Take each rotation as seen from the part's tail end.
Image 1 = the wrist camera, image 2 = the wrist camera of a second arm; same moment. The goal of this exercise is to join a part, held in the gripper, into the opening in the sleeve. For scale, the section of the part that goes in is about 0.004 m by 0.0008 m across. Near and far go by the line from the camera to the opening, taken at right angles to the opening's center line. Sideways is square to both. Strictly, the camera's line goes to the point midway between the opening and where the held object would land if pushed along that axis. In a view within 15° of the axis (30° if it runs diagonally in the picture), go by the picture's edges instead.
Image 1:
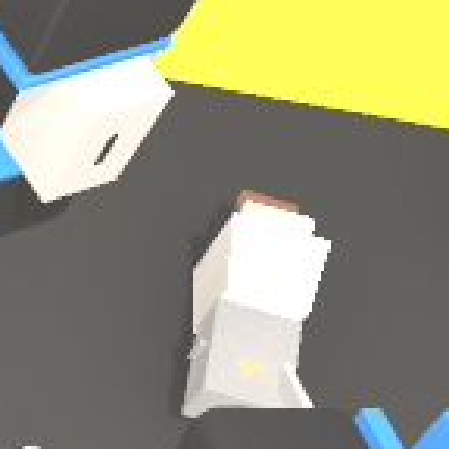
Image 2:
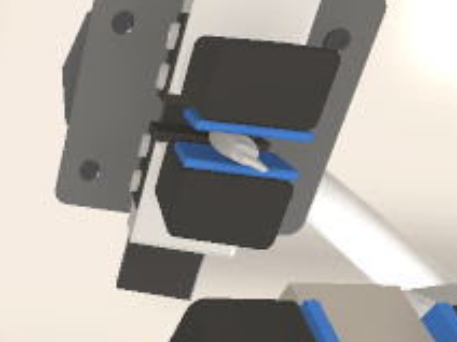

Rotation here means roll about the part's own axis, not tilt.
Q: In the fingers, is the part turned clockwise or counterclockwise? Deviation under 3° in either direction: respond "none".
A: Counterclockwise
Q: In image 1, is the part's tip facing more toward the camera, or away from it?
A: Away
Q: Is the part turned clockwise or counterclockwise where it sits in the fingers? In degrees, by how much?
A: Counterclockwise, 18.7°
